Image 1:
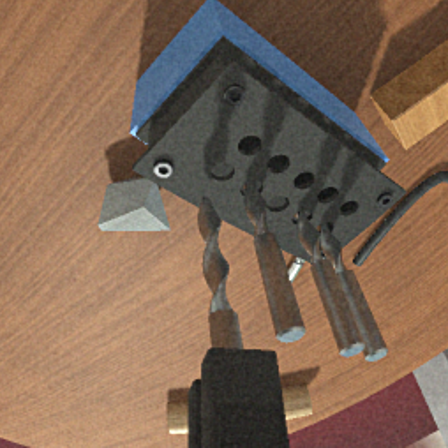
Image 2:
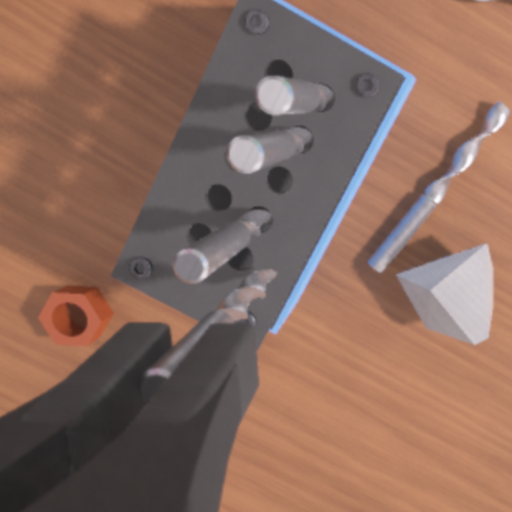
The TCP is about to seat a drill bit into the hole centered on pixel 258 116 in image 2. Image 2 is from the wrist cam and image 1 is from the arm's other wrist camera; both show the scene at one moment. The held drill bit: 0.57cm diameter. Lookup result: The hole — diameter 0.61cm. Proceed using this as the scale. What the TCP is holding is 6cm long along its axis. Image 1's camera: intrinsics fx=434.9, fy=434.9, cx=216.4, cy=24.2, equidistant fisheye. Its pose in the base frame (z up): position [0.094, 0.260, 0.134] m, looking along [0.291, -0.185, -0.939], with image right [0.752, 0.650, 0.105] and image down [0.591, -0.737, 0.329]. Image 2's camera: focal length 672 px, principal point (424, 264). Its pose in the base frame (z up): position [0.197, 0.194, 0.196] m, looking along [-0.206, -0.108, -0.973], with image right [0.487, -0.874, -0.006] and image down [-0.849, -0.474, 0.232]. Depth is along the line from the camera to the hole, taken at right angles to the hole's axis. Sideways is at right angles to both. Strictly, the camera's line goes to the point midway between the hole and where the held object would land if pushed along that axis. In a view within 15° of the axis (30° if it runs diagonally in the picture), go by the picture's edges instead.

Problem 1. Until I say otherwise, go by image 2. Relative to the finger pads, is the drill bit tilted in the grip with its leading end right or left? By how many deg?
0°

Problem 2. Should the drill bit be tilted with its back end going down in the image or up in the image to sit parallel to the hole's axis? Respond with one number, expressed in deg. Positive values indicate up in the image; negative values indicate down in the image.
0

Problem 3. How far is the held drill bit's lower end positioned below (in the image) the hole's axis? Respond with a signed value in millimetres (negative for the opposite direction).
30.4

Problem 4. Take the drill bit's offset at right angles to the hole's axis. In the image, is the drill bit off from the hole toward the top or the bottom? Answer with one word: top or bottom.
bottom
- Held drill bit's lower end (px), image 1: (207, 204)
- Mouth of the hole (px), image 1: (328, 195)
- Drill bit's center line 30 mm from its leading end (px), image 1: (221, 303)
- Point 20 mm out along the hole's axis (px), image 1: (352, 246)
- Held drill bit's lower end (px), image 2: (264, 277)
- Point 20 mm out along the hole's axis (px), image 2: (231, 118)
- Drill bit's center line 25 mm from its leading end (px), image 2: (232, 311)
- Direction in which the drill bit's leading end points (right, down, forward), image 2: [0.01, -0.23, 0.97]
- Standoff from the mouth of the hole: 5.2 mm
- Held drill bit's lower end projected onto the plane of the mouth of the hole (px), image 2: (270, 271)
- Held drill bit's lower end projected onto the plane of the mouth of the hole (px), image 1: (205, 190)

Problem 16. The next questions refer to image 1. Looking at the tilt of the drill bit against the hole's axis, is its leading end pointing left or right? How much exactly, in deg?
0°
